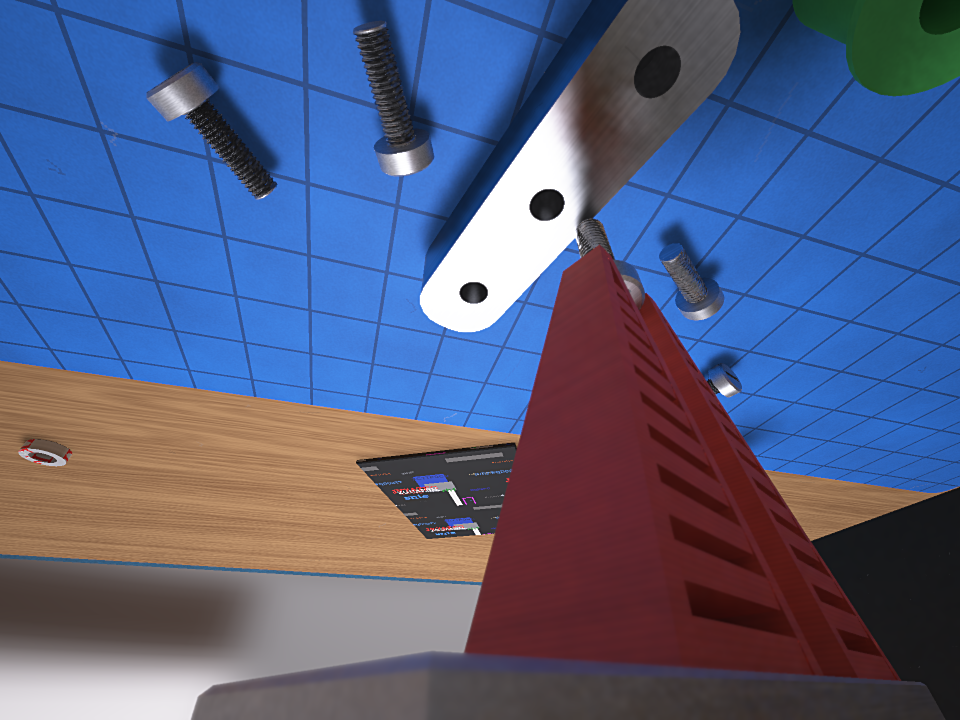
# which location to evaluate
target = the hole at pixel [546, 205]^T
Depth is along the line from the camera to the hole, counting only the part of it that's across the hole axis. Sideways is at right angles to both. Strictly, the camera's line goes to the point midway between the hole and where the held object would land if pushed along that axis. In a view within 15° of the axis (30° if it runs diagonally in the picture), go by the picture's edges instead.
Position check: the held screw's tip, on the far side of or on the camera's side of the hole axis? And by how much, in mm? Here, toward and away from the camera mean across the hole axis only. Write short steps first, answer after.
Tip at (589, 231), hole at (546, 205)
Gap along the axis ≈ 1.9 mm
Pushed straight in, it lands at (587, 227)
Its miss has a component of 34.5 px away from the camera
Scale that way ≈ 3.21 px/mm
Offset = 34.5 / 3.21 = 10.7 mm
So: 10.7 mm to the far side
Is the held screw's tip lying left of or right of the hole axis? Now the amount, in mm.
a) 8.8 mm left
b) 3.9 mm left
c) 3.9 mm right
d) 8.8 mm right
d
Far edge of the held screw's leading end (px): (591, 242)
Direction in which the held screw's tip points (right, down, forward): [0.02, -0.74, 0.67]
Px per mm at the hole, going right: 3.9
